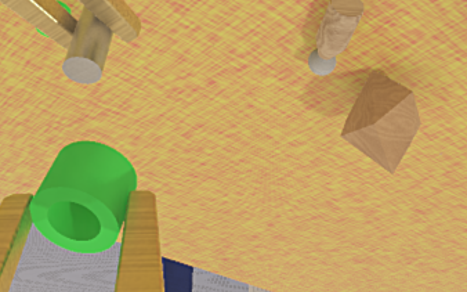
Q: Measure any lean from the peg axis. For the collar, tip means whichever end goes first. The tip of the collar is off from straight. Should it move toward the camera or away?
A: toward

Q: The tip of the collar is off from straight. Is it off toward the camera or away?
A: away

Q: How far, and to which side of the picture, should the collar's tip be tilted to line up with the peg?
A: 9° to the left

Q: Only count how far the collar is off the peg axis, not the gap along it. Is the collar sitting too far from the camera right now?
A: No

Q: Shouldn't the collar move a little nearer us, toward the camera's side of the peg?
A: No

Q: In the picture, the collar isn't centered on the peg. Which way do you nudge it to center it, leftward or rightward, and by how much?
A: Leftward, 9 mm

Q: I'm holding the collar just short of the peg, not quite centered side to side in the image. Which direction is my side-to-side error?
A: Rightward.

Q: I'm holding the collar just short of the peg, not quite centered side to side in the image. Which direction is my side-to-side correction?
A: Leftward.
